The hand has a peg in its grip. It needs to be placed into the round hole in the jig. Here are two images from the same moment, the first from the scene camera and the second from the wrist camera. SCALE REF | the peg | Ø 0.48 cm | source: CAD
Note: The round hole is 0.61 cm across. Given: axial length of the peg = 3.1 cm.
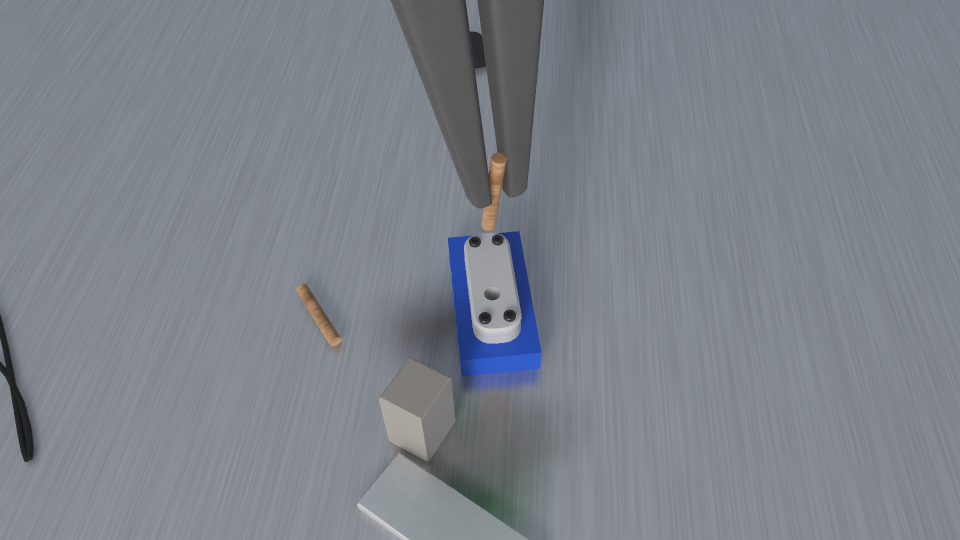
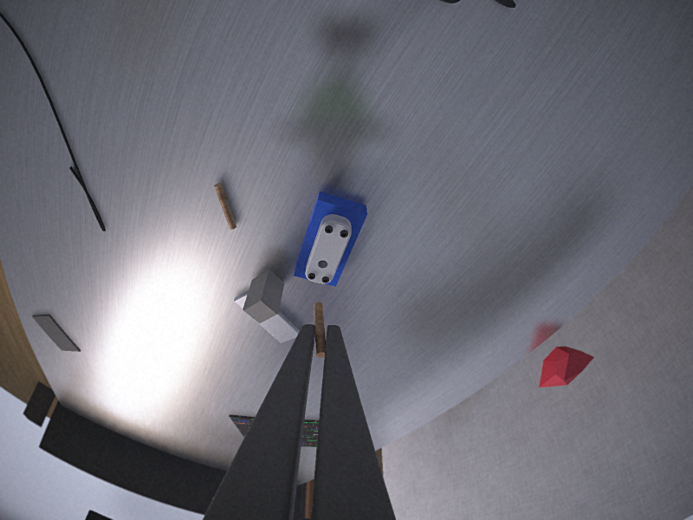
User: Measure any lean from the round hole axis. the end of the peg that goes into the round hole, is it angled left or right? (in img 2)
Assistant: left
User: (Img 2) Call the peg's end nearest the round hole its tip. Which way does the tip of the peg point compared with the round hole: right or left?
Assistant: Left
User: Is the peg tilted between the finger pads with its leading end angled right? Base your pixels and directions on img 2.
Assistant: No
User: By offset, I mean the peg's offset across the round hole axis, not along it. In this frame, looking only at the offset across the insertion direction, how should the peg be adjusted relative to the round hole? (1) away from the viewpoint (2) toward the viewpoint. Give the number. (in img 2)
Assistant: 1
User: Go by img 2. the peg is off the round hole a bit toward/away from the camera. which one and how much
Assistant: toward, 2 mm
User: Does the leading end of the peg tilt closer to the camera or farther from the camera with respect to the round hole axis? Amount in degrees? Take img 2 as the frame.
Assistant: Closer, 2 deg
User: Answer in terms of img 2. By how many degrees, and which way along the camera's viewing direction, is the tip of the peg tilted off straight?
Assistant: 2° toward the camera
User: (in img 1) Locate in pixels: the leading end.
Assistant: [488, 225]
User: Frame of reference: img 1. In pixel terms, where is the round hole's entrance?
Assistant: [492, 293]
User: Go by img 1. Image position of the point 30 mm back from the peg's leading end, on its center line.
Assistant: [498, 159]
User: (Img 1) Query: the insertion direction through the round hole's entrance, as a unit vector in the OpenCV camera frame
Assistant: [0.02, 0.62, 0.78]
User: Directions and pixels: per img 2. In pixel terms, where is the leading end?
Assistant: [318, 304]
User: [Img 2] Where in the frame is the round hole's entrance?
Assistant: [322, 264]
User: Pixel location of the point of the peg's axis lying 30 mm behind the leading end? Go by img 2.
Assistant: [321, 353]
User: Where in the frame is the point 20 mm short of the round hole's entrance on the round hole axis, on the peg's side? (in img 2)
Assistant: [320, 286]
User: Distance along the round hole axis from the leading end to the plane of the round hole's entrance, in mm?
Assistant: 36 mm
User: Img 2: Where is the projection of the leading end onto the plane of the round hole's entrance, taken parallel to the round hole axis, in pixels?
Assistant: [322, 261]
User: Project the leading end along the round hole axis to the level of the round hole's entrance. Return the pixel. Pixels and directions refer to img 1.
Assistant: [489, 290]
